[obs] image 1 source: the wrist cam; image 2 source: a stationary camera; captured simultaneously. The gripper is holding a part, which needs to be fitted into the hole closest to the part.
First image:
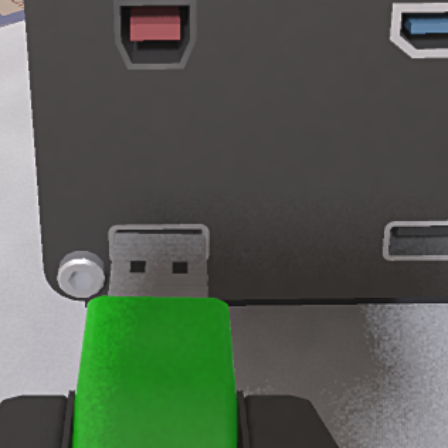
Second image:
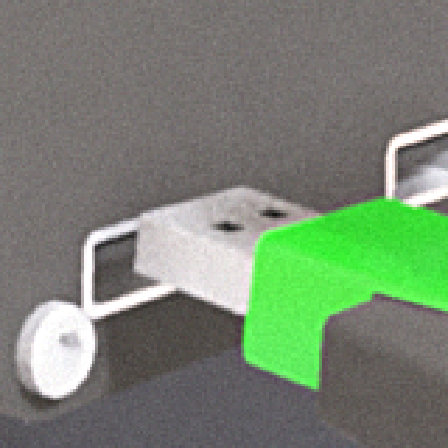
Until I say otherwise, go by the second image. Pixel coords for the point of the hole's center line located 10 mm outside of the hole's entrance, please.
(250, 285)
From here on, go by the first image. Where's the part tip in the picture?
(159, 245)
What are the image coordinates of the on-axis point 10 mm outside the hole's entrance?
(159, 299)
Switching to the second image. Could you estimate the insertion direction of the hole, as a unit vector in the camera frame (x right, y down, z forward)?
[-0.78, -0.11, 0.62]
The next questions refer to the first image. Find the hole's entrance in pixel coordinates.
(158, 244)
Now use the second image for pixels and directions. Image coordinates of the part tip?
(188, 227)
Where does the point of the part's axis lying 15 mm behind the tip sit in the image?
(348, 288)
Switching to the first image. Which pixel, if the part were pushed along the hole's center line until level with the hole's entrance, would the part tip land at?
(159, 225)
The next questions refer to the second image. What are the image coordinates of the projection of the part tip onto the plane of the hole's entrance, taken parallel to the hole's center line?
(147, 217)
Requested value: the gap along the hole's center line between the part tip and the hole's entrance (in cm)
0.40 cm
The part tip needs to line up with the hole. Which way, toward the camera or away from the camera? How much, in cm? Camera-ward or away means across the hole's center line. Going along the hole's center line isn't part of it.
away, 0.10 cm
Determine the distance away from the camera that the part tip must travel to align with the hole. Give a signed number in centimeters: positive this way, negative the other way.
0.10
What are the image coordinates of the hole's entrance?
(145, 257)
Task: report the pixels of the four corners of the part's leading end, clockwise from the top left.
(138, 213), (243, 184), (236, 241), (132, 272)
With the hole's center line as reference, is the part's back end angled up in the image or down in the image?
down
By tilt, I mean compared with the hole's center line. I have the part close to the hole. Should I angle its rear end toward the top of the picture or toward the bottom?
Top
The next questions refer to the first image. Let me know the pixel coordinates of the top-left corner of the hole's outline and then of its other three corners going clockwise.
(114, 229), (203, 228), (203, 258), (115, 259)
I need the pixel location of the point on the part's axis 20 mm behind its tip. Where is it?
(156, 391)
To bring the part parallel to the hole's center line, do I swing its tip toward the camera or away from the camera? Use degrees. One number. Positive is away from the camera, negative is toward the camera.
5
